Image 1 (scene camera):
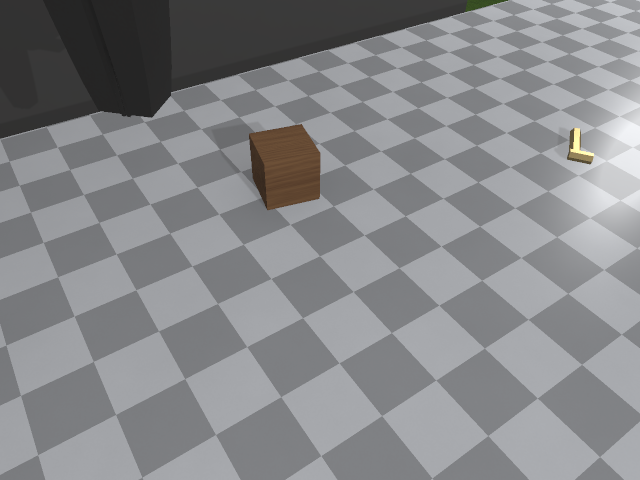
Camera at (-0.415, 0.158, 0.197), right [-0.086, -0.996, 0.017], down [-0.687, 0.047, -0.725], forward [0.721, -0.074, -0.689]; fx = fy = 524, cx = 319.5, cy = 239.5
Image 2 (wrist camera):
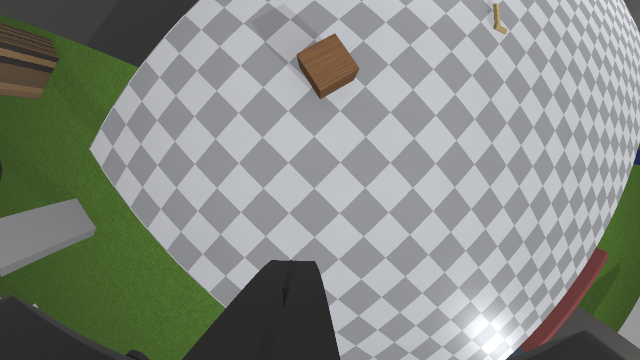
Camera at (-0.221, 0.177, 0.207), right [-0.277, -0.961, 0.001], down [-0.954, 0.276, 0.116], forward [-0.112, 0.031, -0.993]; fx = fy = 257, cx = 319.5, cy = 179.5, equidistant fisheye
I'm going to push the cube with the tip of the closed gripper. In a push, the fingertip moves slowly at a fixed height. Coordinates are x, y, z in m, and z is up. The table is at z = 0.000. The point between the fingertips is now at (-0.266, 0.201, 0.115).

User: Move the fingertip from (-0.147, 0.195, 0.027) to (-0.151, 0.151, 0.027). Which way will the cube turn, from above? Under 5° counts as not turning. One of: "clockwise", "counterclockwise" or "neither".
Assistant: clockwise
